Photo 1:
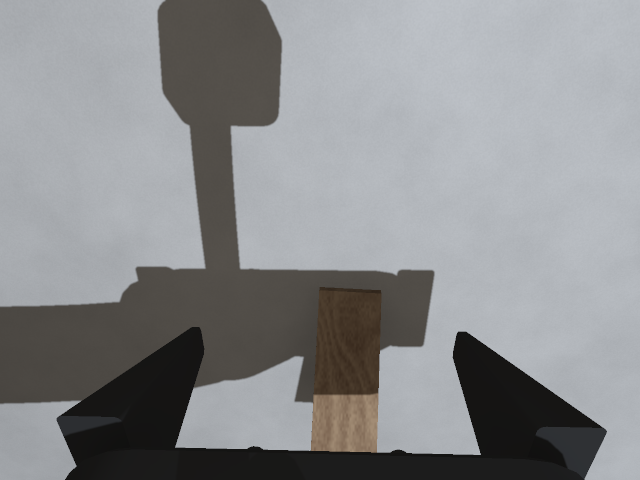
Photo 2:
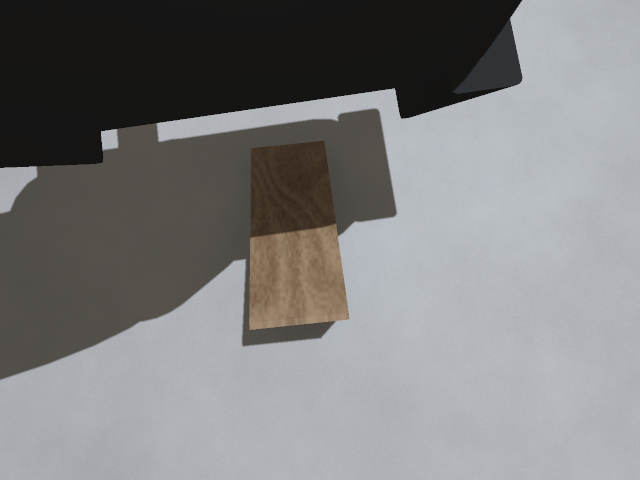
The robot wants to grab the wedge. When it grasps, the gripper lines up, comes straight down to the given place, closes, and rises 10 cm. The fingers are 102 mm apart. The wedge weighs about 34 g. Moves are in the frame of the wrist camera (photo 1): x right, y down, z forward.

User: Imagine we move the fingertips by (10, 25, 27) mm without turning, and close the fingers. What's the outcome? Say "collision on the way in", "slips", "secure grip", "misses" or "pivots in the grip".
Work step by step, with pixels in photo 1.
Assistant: Open fingertips: (241, 374) and (454, 379)
Their height above the table: 23 mm
Way in: clear.
The fingers overlap it by 8 mm from their tips.
Width at the pads: 30 mm
Once gripped, the pads press on it head-on.
Weight: about 34 g
Center of mass: (344, 383), 10 mm horizontally from the middle of where it's gripped
The pads can hold that.
Answer: secure grip

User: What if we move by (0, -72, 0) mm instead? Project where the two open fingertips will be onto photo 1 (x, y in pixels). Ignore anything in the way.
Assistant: (202, 163) and (454, 164)

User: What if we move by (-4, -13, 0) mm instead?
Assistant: (191, 308) and (443, 311)

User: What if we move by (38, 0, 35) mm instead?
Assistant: (300, 321) and (504, 324)
